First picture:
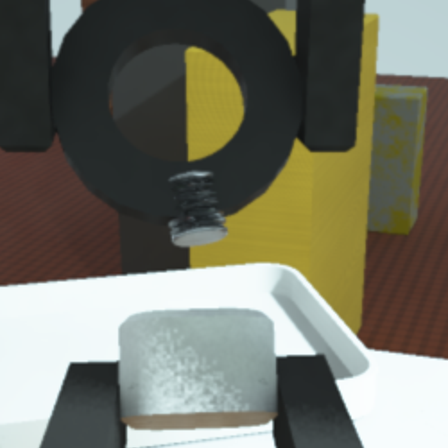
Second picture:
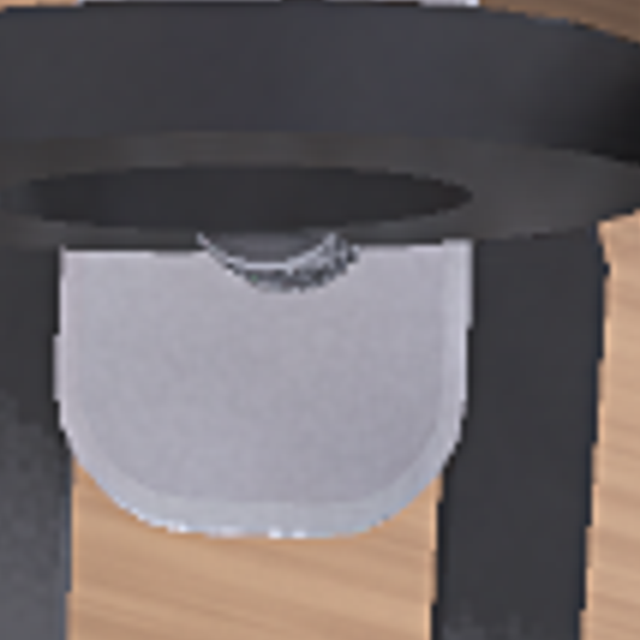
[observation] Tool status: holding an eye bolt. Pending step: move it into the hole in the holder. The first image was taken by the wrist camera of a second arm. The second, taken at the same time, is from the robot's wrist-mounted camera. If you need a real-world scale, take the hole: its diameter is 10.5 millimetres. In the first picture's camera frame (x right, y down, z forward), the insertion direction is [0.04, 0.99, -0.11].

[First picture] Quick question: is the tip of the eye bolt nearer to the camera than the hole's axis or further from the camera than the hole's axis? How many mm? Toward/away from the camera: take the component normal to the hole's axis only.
1.8 mm nearer
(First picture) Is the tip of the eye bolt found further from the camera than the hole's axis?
No
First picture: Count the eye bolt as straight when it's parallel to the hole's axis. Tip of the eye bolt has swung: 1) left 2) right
2
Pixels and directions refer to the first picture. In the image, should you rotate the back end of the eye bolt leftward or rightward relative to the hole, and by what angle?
Rightward, 8°
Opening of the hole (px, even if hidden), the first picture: (203, 327)
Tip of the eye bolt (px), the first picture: (200, 238)
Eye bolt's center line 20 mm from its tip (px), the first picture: (181, 126)
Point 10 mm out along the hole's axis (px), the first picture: (201, 269)
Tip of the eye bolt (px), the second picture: (289, 205)
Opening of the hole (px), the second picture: (287, 207)
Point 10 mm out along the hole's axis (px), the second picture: (289, 185)
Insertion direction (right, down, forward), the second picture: [0.01, 0.18, 0.98]
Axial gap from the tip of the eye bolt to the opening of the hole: 14.9 mm
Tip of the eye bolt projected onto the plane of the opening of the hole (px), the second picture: (286, 237)
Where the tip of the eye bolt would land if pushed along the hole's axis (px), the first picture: (203, 325)
